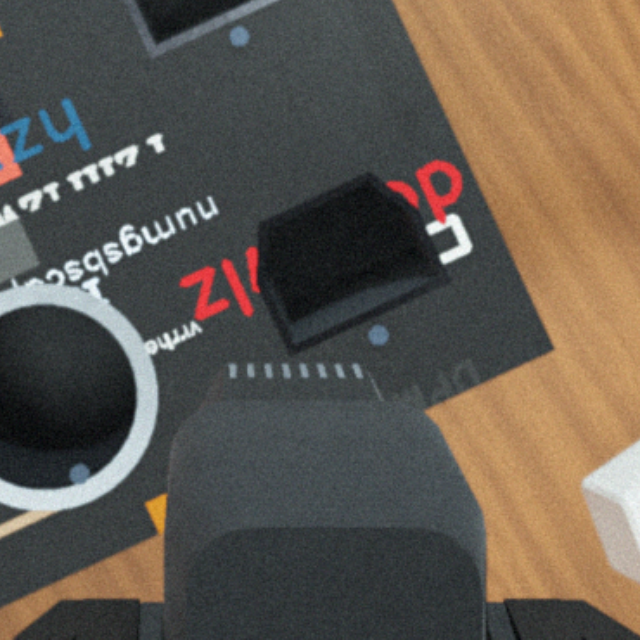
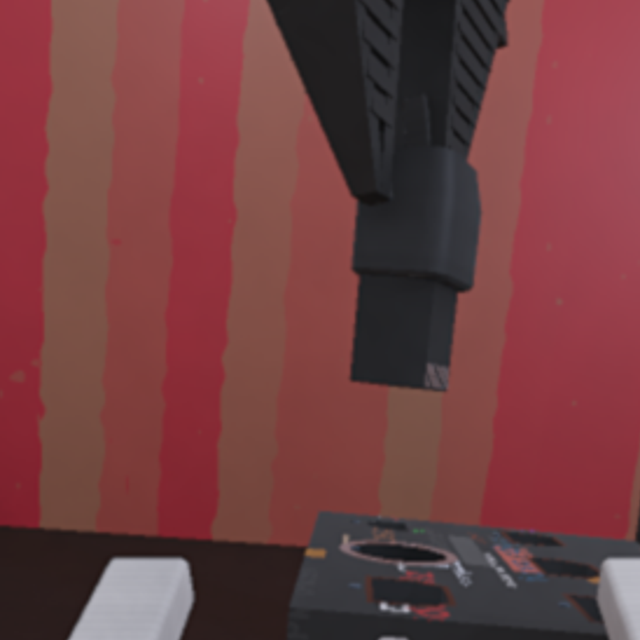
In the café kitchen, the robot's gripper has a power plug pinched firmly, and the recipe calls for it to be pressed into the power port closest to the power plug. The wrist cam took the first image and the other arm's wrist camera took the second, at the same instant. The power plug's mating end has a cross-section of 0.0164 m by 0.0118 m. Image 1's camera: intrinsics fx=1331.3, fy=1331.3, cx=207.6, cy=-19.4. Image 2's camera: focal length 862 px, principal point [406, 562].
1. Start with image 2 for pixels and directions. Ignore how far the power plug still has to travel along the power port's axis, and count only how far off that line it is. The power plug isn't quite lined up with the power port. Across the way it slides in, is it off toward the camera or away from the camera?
away
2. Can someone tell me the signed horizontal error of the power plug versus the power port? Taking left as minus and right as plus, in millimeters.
-4.6 mm
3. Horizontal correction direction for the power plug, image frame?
right
